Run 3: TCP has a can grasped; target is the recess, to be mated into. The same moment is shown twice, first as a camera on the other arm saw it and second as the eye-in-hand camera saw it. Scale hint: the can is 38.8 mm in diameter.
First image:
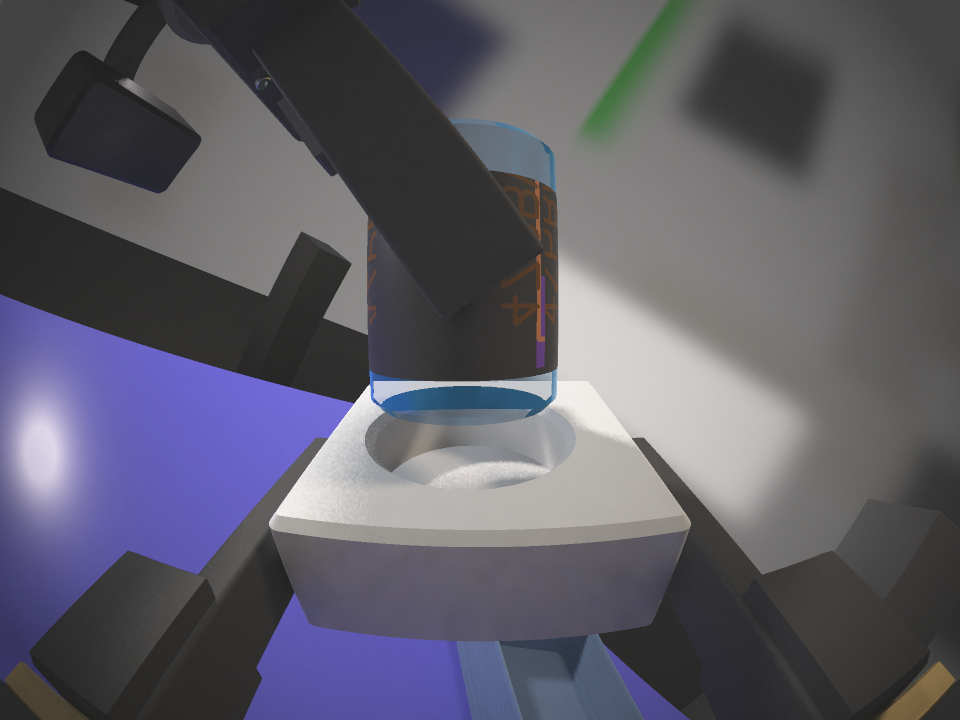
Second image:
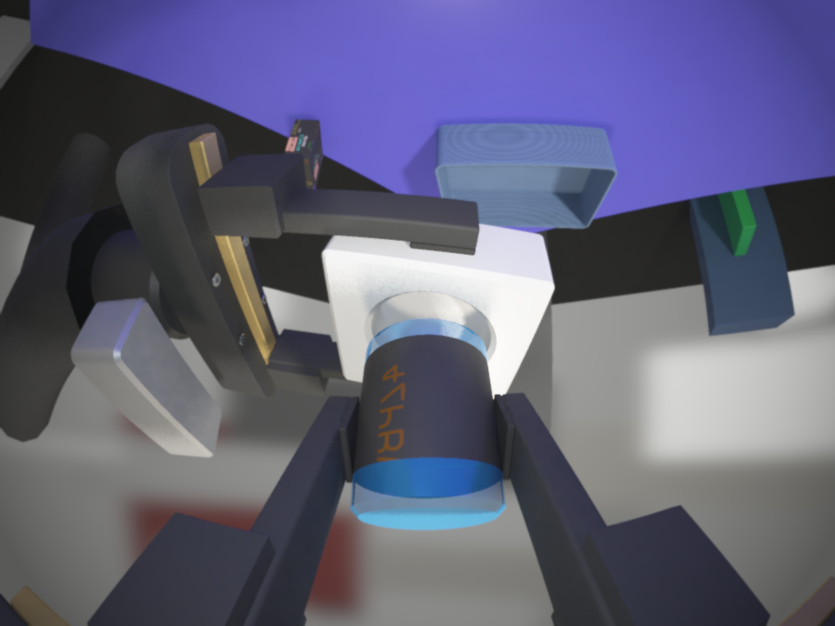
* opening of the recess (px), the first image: x=470, y=429
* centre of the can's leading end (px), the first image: x=463, y=401
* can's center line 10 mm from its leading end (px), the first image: x=463, y=354
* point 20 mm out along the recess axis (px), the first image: x=469, y=340
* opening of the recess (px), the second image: x=429, y=341
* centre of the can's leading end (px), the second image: x=426, y=354
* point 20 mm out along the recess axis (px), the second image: x=420, y=391
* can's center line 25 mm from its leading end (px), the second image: x=427, y=424
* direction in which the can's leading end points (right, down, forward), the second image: [0.00, -0.72, 0.70]
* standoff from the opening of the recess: 6.8 mm
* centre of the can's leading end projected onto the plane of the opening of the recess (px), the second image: x=428, y=338
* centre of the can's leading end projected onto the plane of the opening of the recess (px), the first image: x=464, y=430
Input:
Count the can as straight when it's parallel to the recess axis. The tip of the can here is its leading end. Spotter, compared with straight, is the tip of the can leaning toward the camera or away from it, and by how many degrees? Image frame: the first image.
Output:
Toward the camera, 9°
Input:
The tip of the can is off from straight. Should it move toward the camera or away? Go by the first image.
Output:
away
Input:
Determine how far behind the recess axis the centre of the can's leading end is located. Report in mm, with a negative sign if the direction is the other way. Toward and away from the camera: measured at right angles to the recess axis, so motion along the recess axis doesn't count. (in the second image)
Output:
-1.3
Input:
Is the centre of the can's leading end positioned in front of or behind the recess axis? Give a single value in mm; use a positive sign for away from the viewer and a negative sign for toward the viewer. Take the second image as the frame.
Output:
-1.3
